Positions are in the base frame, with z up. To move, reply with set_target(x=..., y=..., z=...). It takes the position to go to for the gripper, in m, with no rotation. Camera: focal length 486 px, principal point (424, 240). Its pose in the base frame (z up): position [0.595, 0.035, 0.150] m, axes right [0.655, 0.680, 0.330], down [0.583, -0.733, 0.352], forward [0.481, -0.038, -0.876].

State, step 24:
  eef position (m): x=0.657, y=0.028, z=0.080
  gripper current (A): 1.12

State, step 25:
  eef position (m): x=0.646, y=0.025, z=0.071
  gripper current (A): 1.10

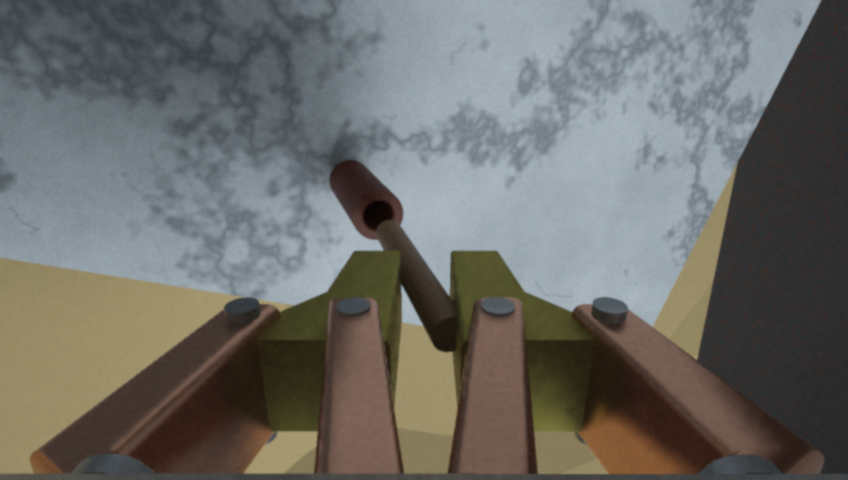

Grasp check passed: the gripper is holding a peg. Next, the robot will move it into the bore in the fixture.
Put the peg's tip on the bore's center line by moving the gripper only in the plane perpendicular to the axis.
set_target(x=0.645, y=0.026, z=0.071)
